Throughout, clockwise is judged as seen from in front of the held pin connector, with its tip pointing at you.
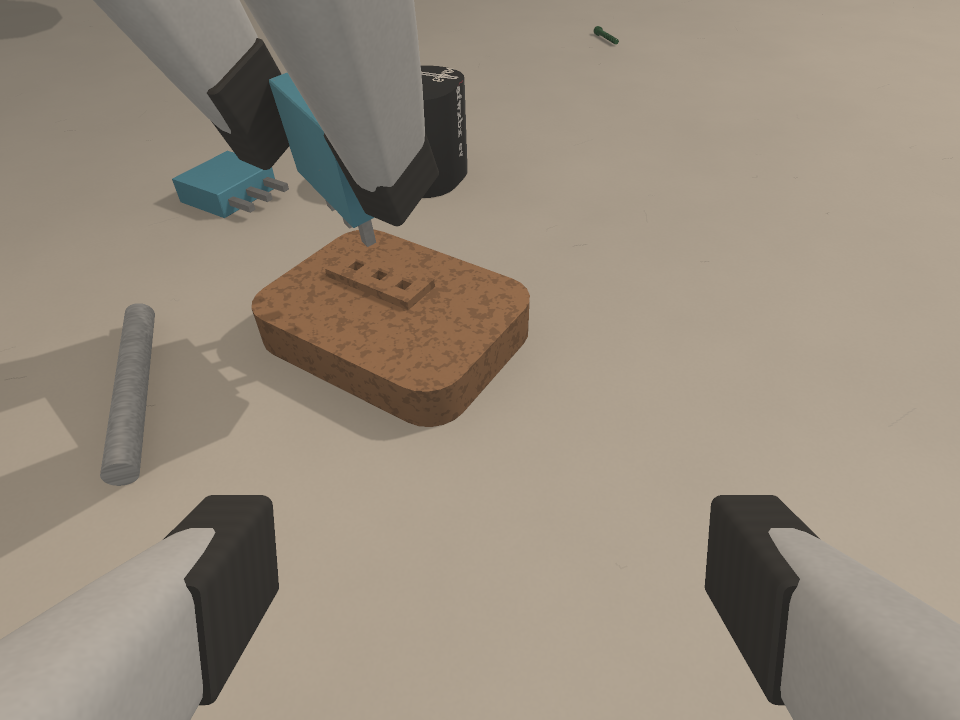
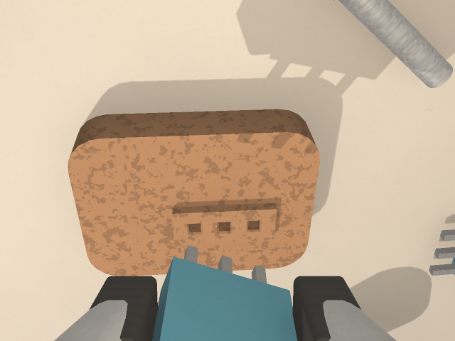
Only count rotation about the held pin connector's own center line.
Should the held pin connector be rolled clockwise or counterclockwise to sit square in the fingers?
clockwise

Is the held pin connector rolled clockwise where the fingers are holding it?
no
